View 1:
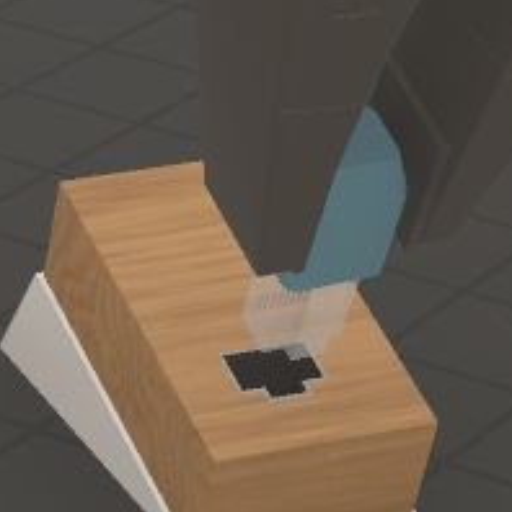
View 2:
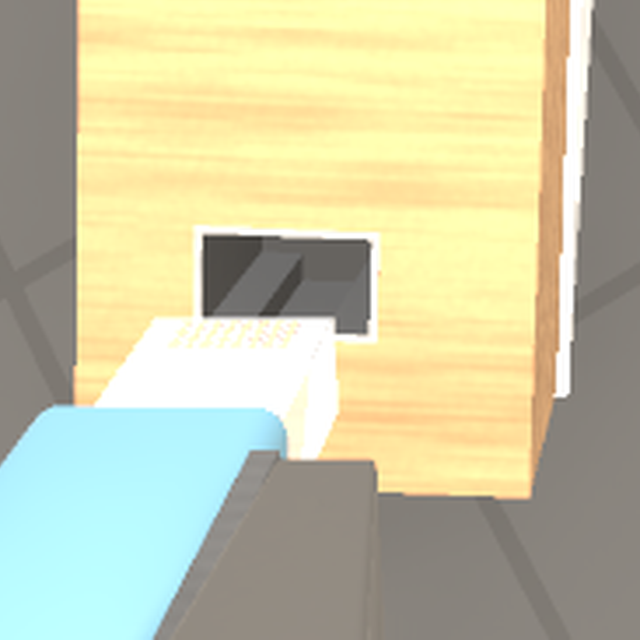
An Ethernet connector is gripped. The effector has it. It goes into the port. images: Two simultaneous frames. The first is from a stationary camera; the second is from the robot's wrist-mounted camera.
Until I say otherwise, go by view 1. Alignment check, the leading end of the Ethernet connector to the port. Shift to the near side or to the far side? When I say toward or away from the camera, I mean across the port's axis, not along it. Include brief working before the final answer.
View 1: tip at (290, 327), port at (273, 366)
View 2: tip at (248, 363), port at (286, 284)
Let g be the gap along the axis, d the offset away from view 1's camera, and s the offset to the right in view 1
s ≈ 1.0 mm
In view 1 it looks 5.6 mm out along the axis: 0.74 g + 0.67 d = 5.6
In view 2 it looks 5.2 mm out along the axis: 0.44 g - 0.9 d - 0.02 s = 5.2
Solving: g = 8.9 mm, d = -1.5 mm
So: Far side
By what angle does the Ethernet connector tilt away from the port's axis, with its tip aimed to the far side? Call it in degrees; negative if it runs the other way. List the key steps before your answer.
If it were straight, the Ethernet connector would be seen about 49° from end-on
It's seen about 43° from end-on
Its back end leans 49 - 43 = 6° to the near side, so its tip points to the far side
So: +6
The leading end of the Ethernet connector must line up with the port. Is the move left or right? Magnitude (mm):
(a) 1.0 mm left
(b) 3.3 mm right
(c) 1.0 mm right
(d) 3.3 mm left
a
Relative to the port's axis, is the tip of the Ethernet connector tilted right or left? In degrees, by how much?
Left, 3 deg
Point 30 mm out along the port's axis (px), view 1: (313, 197)
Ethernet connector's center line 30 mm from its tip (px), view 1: (340, 170)
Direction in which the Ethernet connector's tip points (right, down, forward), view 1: [-0.17, 0.63, 0.75]
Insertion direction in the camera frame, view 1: [-0.14, 0.71, 0.69]
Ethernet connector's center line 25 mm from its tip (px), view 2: (101, 621)
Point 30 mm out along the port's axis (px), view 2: (131, 500)
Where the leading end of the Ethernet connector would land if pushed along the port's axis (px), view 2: (285, 309)
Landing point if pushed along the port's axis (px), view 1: (278, 375)
